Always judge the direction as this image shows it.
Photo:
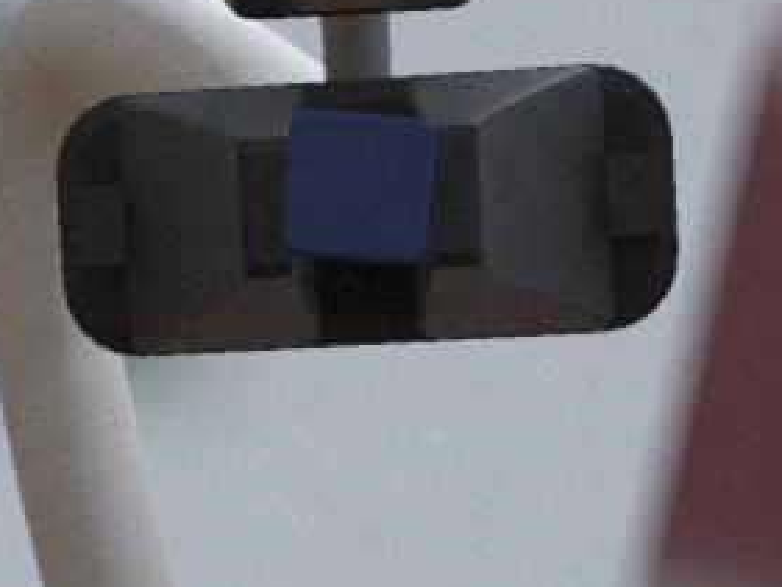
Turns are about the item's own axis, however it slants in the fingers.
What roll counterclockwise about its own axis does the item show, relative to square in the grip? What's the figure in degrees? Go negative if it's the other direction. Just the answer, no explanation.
-8.5

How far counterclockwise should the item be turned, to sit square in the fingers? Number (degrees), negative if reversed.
8.5
